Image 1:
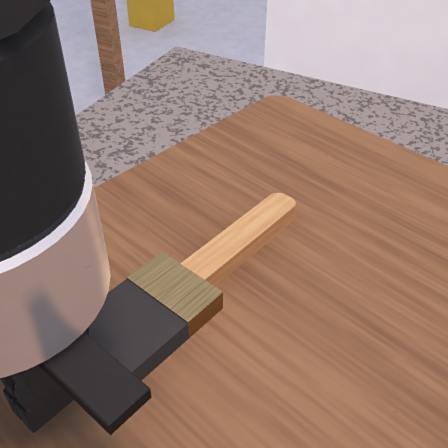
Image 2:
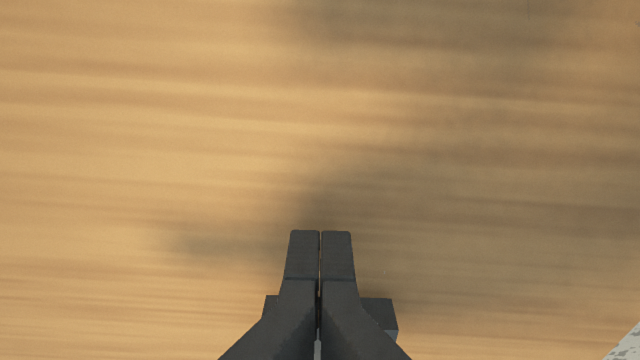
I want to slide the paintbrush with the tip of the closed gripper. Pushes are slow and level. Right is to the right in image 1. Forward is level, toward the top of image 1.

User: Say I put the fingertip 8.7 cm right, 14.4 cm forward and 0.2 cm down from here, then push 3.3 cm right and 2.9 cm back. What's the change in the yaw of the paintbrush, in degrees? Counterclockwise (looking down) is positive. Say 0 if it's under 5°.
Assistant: -20

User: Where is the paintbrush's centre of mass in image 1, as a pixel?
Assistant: [184, 285]
